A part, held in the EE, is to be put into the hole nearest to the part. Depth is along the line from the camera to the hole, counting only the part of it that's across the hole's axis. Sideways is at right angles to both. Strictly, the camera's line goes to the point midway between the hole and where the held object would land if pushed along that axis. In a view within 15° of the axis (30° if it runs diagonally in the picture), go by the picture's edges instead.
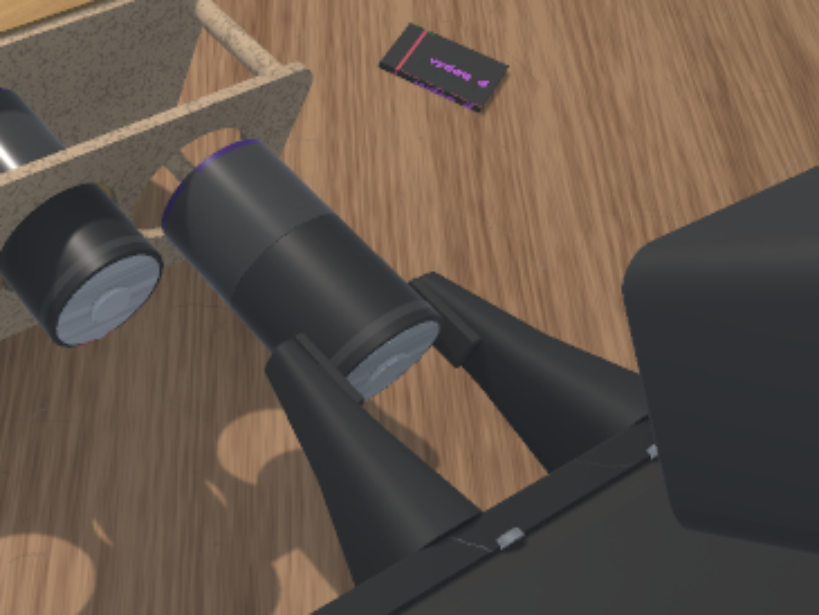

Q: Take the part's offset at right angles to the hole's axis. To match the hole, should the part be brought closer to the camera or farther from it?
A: Farther
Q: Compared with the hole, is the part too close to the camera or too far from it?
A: Too close
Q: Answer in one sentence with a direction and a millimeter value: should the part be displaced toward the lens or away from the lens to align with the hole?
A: It should be displaced 3.8 mm away from the lens.
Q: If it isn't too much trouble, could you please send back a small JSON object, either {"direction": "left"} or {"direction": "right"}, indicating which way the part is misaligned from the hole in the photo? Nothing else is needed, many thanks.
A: {"direction": "right"}
